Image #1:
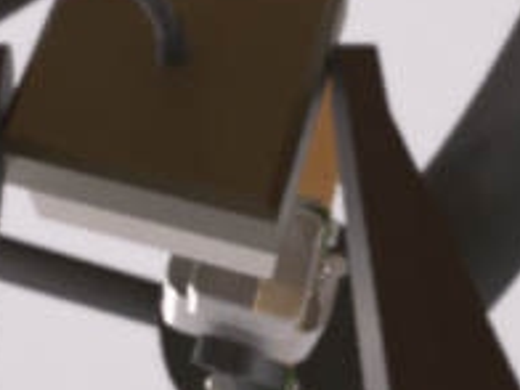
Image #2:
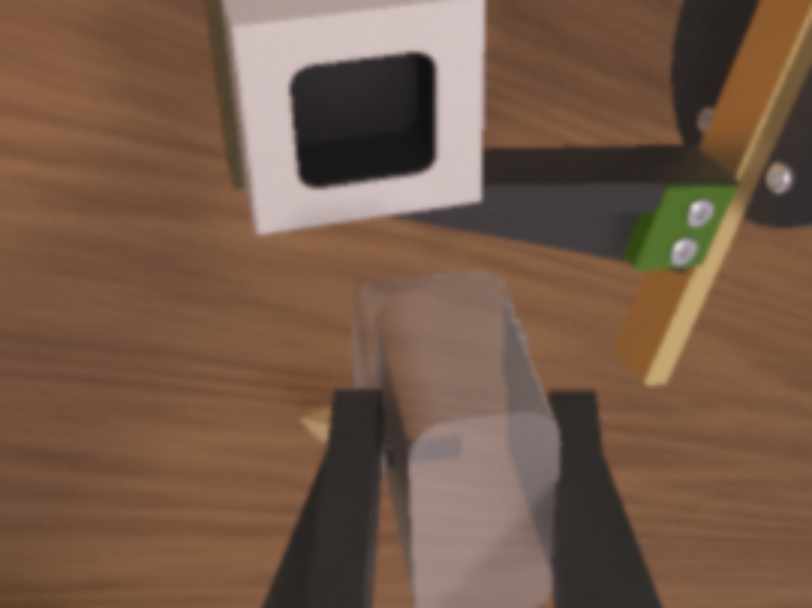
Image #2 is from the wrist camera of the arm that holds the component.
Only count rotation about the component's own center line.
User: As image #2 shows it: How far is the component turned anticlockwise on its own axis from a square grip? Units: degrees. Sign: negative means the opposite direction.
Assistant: +1
